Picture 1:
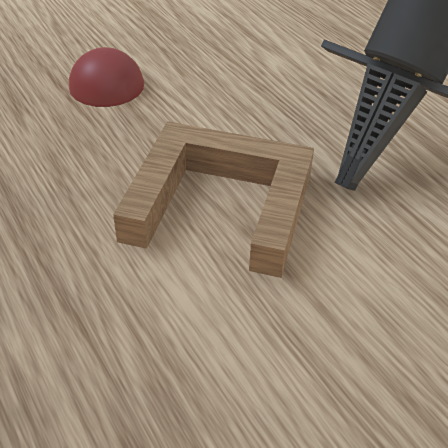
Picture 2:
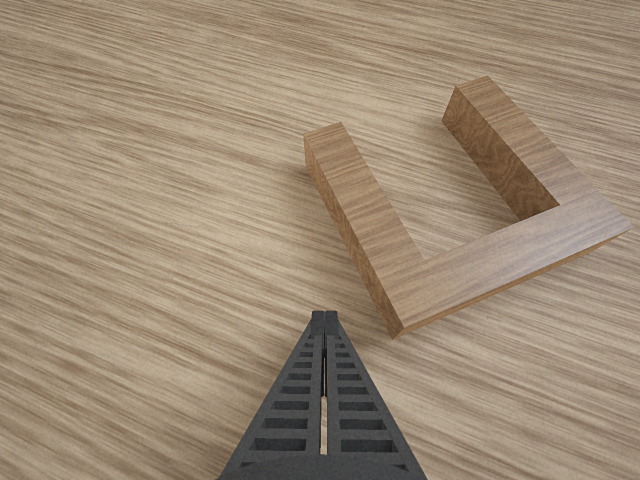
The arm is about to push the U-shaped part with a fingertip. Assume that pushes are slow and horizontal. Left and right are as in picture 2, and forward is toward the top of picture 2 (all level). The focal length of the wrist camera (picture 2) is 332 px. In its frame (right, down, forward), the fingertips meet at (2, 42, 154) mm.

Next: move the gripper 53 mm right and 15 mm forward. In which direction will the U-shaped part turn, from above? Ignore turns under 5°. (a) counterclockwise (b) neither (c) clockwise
a
